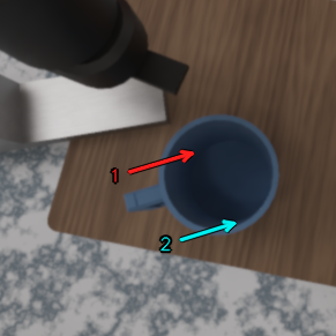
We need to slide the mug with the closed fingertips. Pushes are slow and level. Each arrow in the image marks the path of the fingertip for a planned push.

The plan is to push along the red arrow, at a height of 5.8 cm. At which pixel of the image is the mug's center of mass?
(219, 180)

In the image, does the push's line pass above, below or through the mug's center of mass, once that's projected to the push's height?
Above it

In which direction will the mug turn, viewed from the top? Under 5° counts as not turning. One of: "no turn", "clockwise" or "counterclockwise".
clockwise
